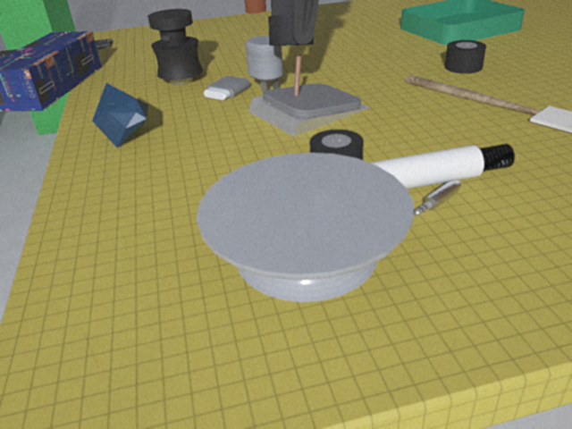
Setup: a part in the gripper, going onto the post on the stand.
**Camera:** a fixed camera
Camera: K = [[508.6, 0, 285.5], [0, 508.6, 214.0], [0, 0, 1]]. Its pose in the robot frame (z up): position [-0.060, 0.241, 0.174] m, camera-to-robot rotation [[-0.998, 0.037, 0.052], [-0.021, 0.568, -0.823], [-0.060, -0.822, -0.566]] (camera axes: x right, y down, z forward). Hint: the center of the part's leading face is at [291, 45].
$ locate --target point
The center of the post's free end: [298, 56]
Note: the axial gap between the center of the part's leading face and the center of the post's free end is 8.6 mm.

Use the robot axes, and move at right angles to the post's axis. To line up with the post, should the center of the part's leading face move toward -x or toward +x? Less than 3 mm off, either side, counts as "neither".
-x
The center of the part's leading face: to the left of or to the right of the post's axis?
Left
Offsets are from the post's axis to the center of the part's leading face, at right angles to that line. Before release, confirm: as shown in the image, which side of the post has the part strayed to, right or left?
Left
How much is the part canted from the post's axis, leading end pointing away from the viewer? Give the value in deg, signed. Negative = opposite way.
-12.0
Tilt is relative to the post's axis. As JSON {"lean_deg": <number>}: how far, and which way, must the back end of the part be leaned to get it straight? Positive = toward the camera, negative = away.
{"lean_deg": 12.0}
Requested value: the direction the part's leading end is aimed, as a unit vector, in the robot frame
[0.02, 0.29, -0.96]
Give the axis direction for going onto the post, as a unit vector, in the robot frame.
[0.12, 0.09, -0.99]
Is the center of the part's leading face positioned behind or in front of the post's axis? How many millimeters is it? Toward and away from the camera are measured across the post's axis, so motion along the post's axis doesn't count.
Can't tell exactly from this view: somewhere between 12.0 mm in front and 4.0 mm behind. A closer look or another angle would help.
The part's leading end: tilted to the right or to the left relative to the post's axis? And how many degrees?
Right, 5.3°
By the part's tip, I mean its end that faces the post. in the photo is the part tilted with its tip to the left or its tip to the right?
right
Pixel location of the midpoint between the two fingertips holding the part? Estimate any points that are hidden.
[291, 38]
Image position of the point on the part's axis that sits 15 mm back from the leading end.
[291, 25]
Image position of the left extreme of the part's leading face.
[269, 46]
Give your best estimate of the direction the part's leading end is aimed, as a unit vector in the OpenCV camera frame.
[0.03, 0.95, 0.30]
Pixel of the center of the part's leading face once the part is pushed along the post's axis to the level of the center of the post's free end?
[290, 56]
